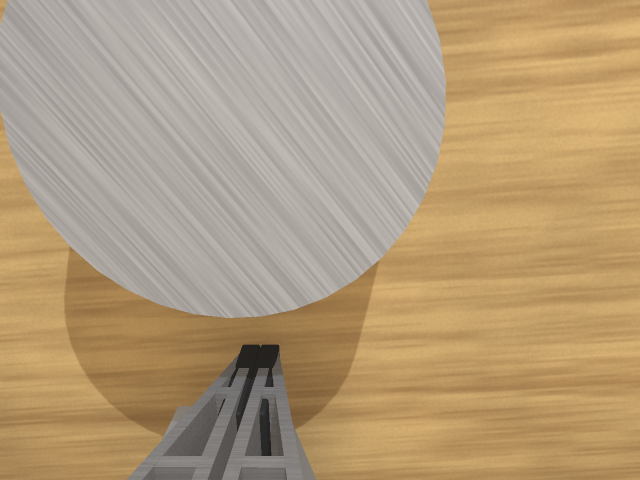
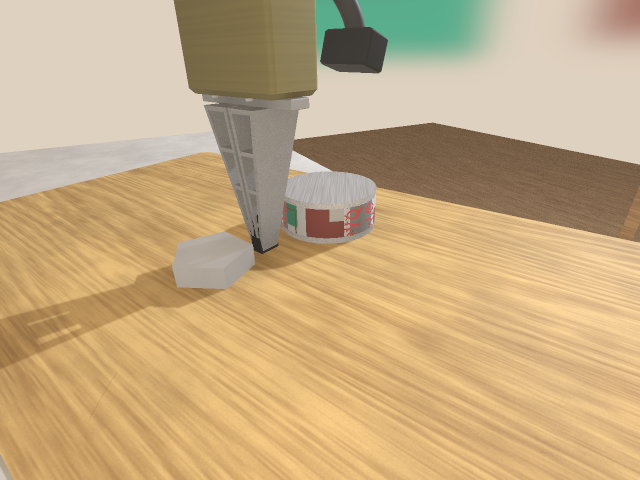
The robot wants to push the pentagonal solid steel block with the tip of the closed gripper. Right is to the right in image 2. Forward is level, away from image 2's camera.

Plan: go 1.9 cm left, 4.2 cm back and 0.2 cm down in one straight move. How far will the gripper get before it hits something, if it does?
About 0.7 cm
